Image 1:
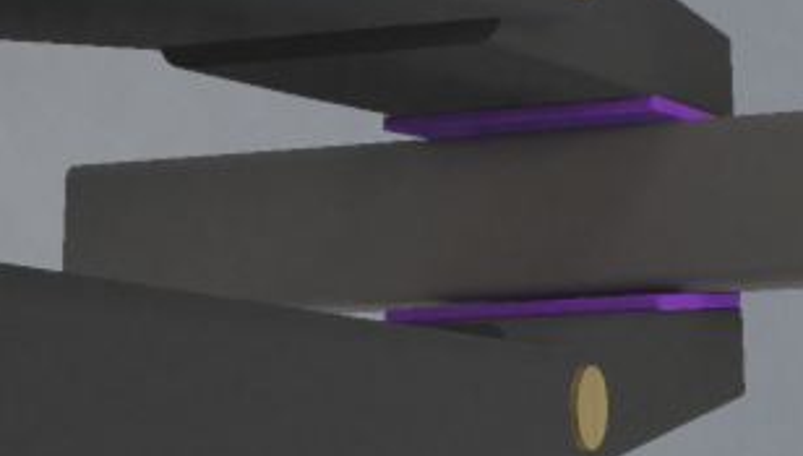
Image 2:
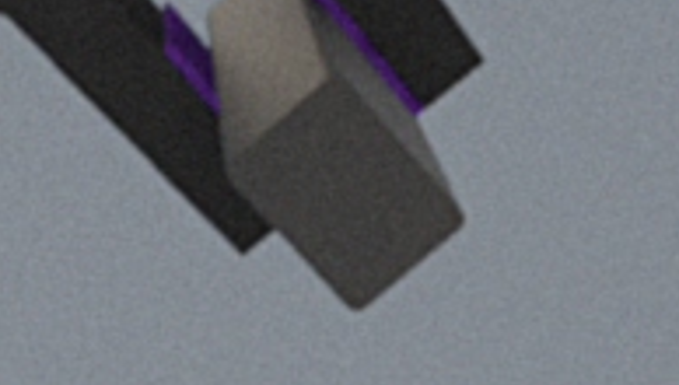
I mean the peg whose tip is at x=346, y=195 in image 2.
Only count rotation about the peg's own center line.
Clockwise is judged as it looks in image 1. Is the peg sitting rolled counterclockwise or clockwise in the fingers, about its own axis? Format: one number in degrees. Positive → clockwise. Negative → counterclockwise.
2
